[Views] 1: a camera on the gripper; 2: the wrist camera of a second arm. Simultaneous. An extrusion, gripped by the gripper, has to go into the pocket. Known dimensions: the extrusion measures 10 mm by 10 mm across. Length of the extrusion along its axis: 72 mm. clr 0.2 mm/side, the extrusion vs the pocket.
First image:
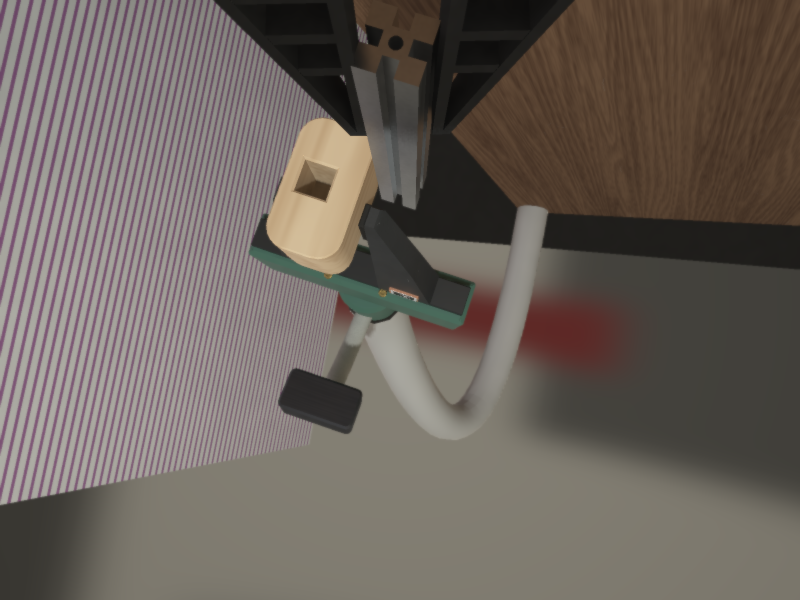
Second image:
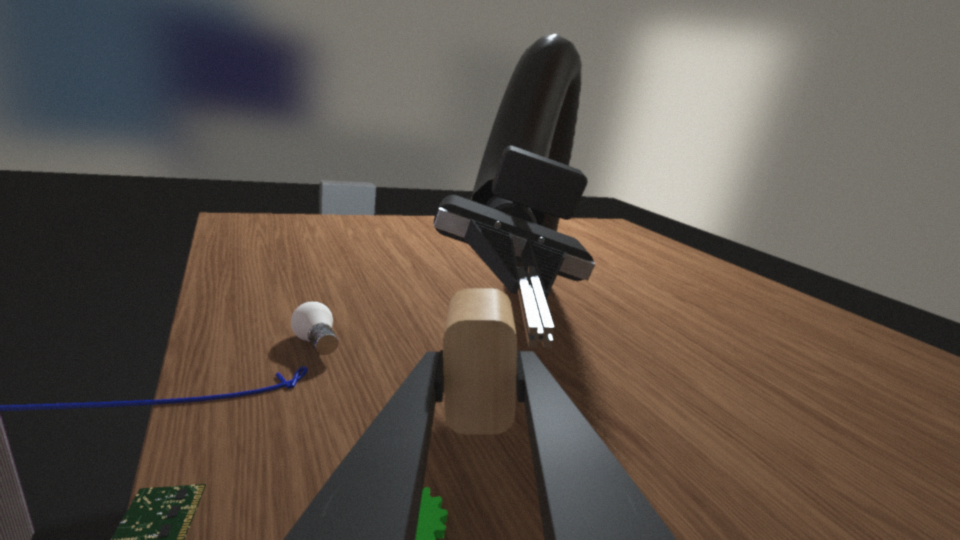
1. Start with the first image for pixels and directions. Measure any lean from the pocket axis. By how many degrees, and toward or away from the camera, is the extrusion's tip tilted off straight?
3 degrees, away from the camera.

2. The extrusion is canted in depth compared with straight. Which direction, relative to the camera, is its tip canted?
Away from the camera

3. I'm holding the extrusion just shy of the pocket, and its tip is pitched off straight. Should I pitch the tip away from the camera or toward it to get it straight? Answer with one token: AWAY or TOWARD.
TOWARD

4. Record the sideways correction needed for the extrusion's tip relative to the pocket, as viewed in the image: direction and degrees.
Left, 2°

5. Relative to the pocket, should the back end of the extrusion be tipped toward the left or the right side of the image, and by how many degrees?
Toward the right side, 2 degrees

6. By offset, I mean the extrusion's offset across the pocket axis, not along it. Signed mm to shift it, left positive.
24 mm

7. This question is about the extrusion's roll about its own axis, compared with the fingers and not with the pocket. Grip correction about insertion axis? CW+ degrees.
-19°

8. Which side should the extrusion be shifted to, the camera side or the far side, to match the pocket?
The far side, 14 mm.
